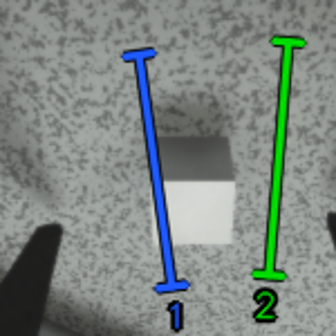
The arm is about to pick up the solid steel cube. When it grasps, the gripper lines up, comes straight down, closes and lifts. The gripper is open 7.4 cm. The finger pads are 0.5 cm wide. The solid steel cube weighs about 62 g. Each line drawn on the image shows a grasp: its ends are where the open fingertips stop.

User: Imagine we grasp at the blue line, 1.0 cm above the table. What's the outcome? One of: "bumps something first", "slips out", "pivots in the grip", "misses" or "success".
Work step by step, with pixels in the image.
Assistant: Open fingertips: [139, 54] and [171, 286]
Way in: clear.
The fingers overlap it by 1.0 cm from their tips.
Width at the pads: 1.9 cm
Once gripped, the pads press on it head-on.
Weight: about 62 g
Center of mass: [191, 189], 0.9 cm horizontally from the middle of where it's gripped
The pads can hold that.
Answer: success
